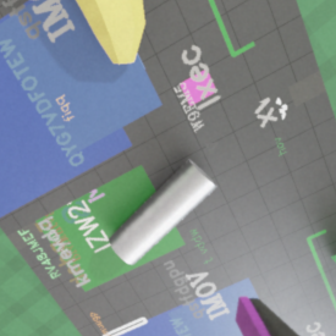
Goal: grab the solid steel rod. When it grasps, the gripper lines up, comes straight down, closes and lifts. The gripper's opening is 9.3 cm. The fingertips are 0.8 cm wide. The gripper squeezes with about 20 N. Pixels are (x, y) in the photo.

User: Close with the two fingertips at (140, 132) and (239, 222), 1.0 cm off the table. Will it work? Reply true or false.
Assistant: true
